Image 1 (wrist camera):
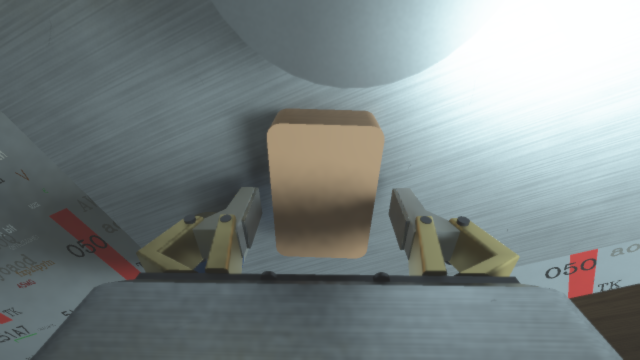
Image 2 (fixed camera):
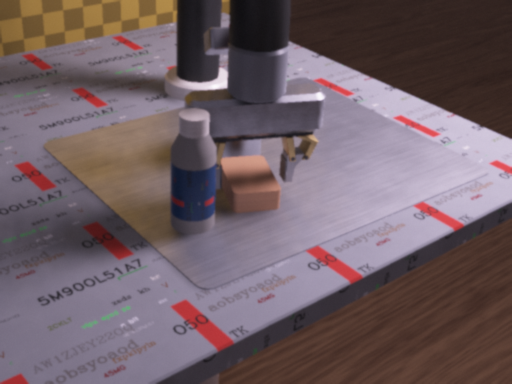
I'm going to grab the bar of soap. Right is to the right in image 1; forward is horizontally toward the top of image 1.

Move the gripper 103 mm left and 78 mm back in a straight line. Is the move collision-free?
No
